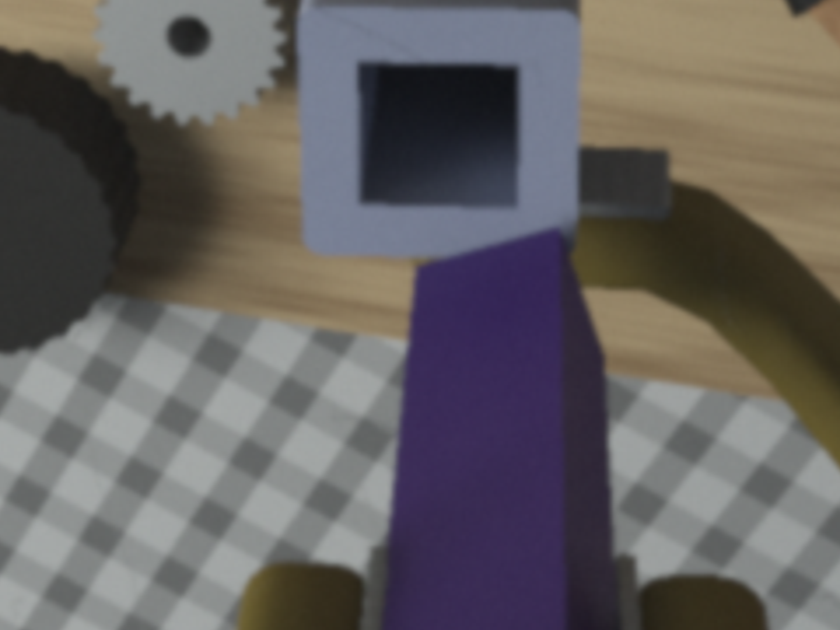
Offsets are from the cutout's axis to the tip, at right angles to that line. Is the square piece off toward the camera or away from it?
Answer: away

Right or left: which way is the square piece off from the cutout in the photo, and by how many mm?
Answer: Right, 5.6 mm

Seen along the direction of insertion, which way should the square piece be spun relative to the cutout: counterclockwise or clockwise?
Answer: It should be spun clockwise.

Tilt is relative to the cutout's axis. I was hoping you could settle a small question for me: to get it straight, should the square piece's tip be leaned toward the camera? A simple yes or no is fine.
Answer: Yes

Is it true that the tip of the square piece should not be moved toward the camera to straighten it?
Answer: No

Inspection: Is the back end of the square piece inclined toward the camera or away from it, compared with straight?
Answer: The back end is inclined 3.6° toward the camera.
